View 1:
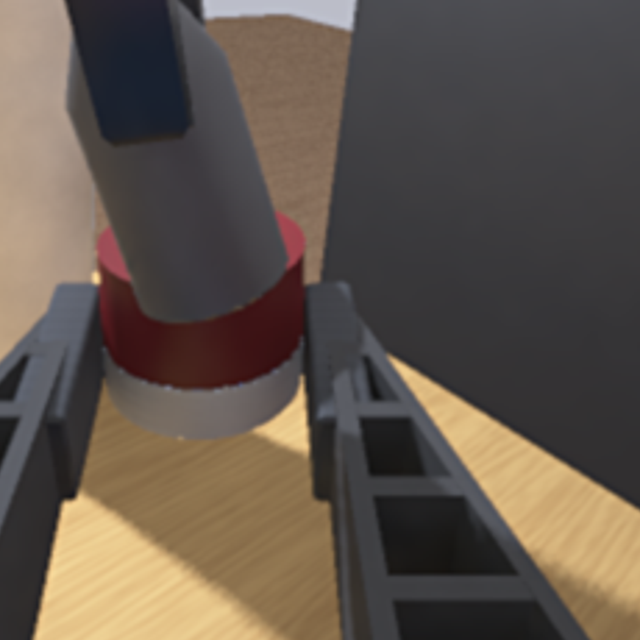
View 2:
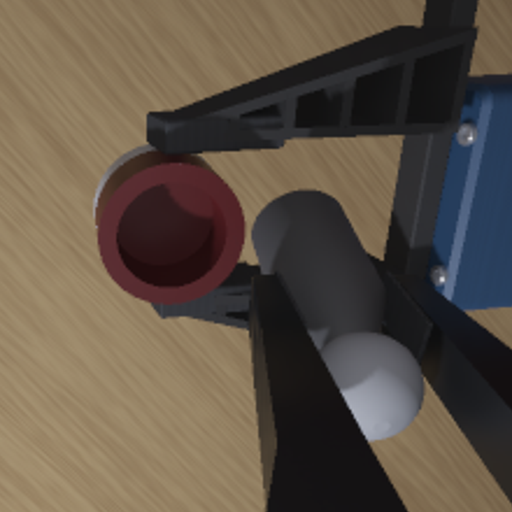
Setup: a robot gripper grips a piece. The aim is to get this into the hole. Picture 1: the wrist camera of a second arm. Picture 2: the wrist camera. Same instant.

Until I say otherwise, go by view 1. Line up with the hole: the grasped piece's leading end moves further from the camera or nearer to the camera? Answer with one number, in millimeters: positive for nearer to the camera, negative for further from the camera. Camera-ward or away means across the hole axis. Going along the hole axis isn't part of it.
-24.6
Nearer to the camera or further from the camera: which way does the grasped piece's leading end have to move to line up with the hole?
Further
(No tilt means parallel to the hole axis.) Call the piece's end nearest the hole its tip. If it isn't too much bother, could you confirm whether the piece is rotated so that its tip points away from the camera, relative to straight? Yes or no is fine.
No
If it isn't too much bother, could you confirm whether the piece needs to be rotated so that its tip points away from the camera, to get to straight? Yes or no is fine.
Yes
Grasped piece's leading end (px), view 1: (215, 280)
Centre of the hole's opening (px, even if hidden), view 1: (201, 239)
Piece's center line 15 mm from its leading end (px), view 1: (176, 166)
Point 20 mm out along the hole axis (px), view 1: (198, 112)
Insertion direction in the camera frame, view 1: [0.00, 0.95, 0.32]
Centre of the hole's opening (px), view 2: (171, 236)
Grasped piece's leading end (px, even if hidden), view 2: (297, 227)
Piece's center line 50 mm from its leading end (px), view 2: (377, 417)
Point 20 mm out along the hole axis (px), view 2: (186, 269)
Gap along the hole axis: 6.5 mm
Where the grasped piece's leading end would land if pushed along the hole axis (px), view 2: (287, 218)
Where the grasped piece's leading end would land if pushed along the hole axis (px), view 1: (216, 328)
